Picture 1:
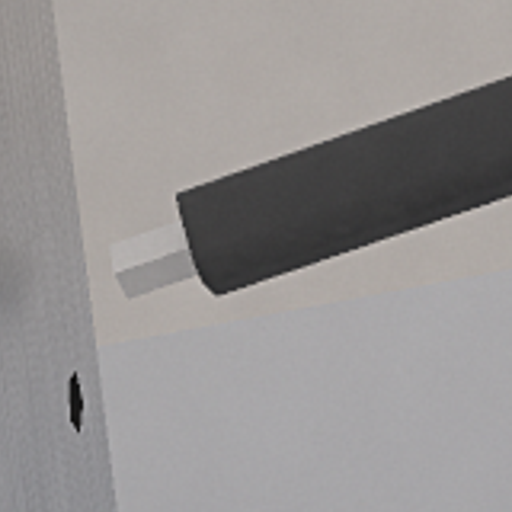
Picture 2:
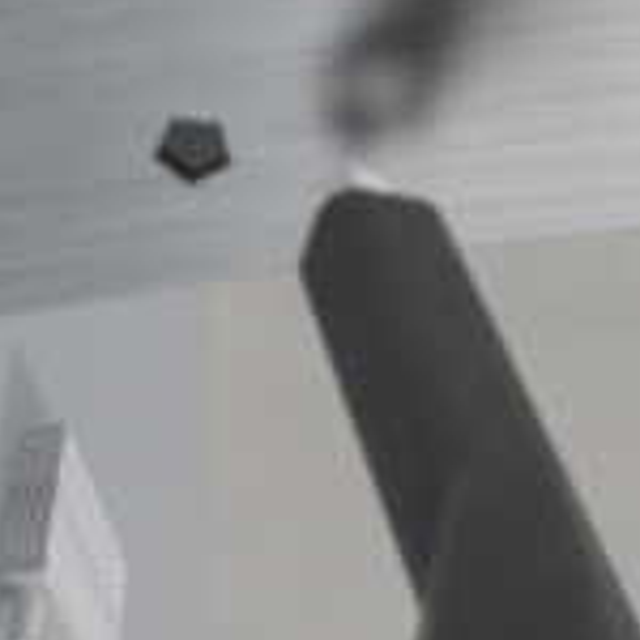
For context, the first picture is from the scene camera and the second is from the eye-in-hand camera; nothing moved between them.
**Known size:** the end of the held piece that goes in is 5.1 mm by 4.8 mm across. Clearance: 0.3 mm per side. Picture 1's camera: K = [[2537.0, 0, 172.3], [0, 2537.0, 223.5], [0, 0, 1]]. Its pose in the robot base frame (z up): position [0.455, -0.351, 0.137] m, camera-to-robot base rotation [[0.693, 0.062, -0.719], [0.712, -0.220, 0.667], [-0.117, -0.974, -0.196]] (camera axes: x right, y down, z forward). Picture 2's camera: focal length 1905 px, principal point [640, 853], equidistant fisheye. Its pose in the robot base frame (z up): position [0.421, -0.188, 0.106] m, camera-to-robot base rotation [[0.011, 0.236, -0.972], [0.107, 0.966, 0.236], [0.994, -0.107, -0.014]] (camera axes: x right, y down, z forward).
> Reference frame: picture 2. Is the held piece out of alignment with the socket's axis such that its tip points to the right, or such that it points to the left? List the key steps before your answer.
Tip at [348, 193]
20 mm back along its center line: [415, 352]
If it were straight, that would be at [333, 358]
The difference has a component of 80.0 px to the right
At about 16.5 px/mm, that's 80.0 / 16.5 = 4.8 mm
Its tail end leans asin(4.8 / 20) = 14° that way, so its tip points to the left
=> Left

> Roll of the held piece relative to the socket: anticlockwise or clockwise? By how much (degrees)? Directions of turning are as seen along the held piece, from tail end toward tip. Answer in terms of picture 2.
Clockwise, 28°
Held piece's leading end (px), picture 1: [119, 272]
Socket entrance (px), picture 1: [75, 402]
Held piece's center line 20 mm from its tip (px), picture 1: [331, 198]
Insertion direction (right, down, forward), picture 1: [-0.98, 0.08, 0.18]
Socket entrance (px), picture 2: [193, 150]
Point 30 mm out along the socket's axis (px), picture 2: [137, 398]
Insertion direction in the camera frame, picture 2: [-0.07, -0.76, 0.64]
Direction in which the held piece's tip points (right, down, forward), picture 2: [-0.32, -0.74, 0.60]
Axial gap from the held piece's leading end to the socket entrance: 4.9 mm
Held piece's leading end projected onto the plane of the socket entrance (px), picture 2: [351, 158]
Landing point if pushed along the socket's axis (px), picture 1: [66, 276]
